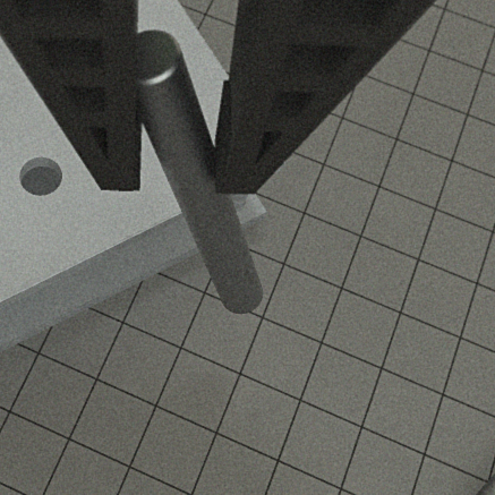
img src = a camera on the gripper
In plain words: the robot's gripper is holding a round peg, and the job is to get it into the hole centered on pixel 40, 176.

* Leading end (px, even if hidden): (241, 294)
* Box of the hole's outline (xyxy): [19, 157, 62, 195]
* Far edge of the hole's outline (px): (43, 157)
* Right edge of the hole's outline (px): (62, 178)
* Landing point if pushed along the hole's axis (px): (234, 312)
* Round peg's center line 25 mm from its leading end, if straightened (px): (261, 243)

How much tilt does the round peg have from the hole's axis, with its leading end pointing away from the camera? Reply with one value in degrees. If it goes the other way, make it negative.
-1

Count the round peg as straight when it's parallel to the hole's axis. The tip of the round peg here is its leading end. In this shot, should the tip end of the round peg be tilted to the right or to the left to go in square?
It should be tilted to the left.

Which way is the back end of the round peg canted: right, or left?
It's canted left.

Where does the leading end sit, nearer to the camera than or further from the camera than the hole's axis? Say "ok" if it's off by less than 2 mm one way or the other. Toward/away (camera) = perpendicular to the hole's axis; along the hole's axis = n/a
Nearer

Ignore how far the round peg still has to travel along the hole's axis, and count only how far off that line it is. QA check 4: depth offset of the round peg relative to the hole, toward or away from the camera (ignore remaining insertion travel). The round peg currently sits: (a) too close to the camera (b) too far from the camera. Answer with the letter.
a
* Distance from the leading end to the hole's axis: 47.6 mm
